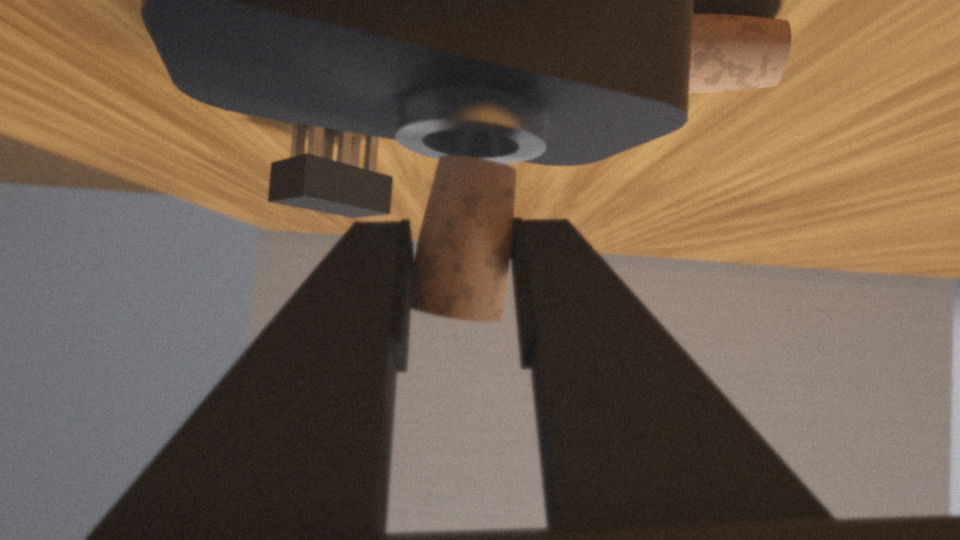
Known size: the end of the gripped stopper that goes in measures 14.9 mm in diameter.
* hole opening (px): (470, 144)
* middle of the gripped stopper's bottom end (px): (477, 164)
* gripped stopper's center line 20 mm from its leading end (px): (458, 287)
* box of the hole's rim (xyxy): [422, 129, 519, 158]
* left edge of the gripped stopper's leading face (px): (439, 157)
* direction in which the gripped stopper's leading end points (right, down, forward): [0.16, -0.99, -0.05]
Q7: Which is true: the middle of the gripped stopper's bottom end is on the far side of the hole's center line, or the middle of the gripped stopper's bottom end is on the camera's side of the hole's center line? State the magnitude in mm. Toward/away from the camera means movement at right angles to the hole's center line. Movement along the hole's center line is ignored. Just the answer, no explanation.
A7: far side, 1.6 mm
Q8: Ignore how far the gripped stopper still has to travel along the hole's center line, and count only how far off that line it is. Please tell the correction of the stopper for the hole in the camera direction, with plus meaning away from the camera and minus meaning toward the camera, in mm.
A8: -1.6 mm
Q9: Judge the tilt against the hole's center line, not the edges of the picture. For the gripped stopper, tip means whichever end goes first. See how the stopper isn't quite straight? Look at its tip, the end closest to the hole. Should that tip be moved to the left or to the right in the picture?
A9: Left
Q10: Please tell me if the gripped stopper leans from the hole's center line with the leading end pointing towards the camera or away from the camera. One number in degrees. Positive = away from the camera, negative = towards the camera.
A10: -6
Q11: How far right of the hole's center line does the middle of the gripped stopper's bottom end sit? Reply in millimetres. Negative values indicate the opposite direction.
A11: 1.3
